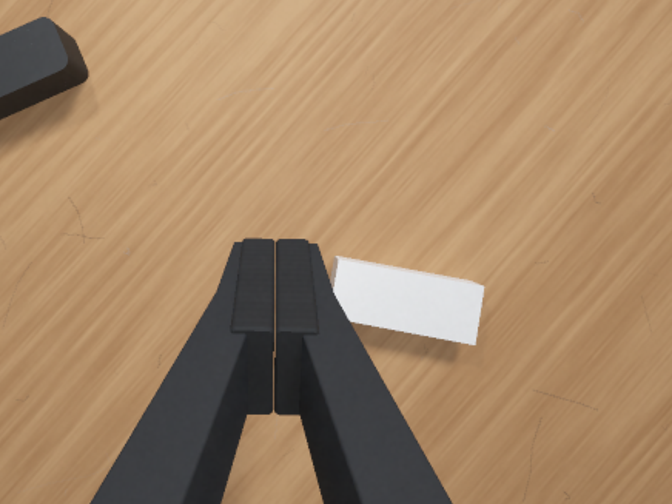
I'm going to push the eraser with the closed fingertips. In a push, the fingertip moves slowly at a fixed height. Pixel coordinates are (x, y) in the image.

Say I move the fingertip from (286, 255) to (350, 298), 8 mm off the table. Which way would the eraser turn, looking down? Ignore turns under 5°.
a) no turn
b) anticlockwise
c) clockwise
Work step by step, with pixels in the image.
In the image, it goes mostly right.
The center of mass is at (401, 298).
The push's line passes below the center of mass.
Pushing right, below the center of mass, turns it counterclockwise.
Answer: b
